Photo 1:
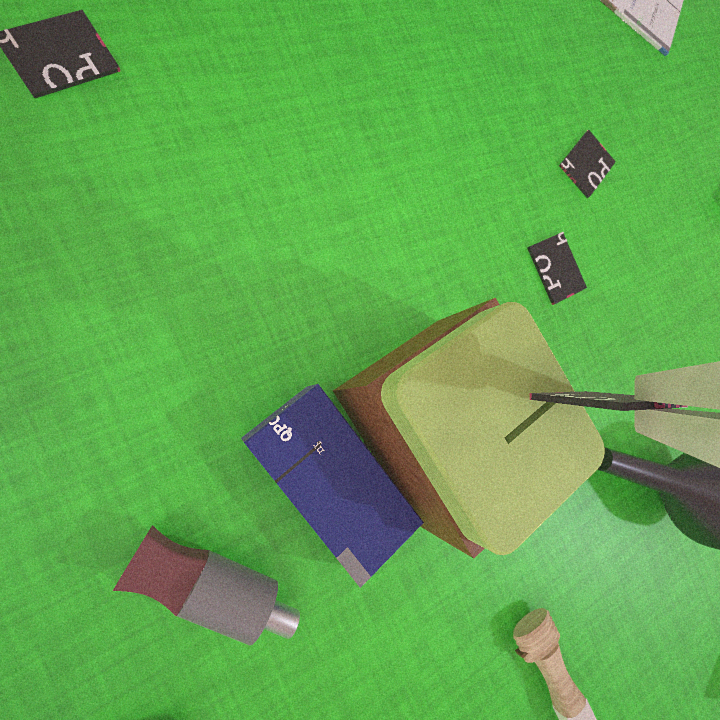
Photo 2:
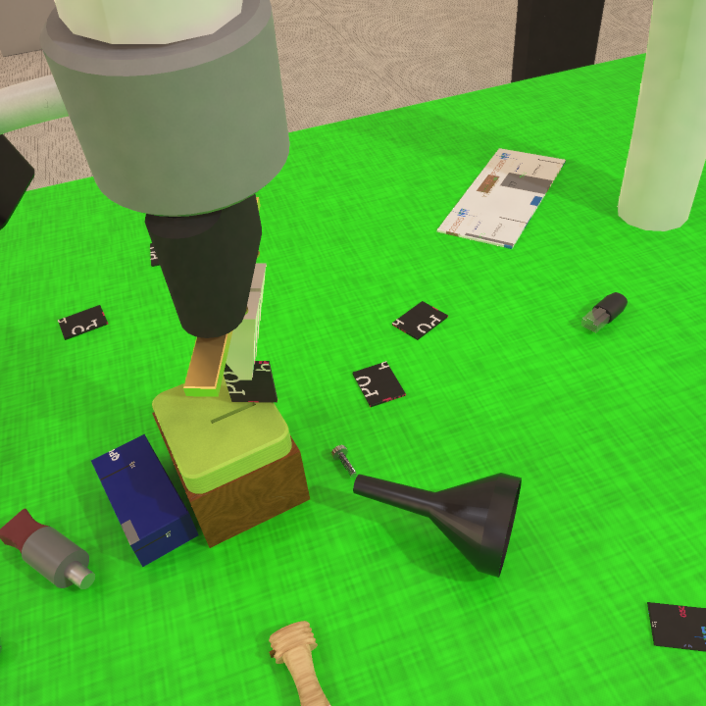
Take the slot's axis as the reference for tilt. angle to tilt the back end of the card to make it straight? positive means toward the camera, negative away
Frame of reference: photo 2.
-6.5°

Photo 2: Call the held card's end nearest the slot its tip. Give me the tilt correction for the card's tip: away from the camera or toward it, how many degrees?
Toward the camera, 6.5°

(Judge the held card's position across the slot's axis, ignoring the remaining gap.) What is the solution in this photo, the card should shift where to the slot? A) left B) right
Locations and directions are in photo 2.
A

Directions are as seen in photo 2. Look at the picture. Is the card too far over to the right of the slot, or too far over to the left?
right

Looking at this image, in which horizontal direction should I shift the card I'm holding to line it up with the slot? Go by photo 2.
To the left.

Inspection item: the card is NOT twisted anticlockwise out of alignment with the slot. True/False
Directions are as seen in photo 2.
True

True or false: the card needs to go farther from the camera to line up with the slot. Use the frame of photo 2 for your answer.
False
